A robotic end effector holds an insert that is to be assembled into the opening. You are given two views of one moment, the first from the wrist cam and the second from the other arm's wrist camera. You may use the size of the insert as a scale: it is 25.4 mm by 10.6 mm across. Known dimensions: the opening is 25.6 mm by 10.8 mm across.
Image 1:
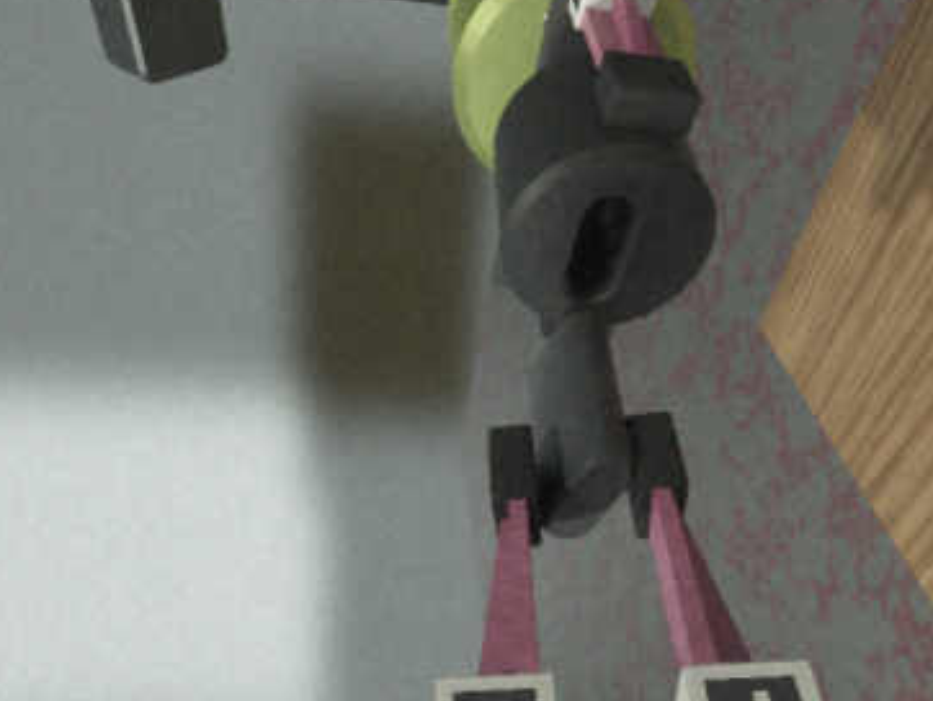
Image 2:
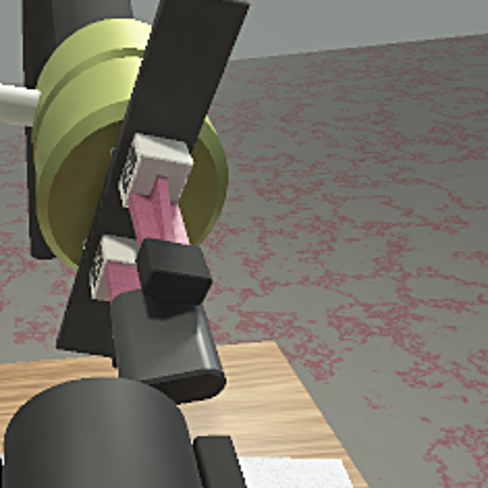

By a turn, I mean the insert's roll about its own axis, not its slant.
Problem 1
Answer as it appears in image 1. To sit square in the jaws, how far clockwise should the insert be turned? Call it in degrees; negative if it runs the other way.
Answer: -27.0
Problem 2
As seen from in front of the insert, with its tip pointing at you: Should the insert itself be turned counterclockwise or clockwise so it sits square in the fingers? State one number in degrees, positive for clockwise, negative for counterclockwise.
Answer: 27.0
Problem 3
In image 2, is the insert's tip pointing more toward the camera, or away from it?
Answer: toward
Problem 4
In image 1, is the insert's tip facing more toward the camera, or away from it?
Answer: away
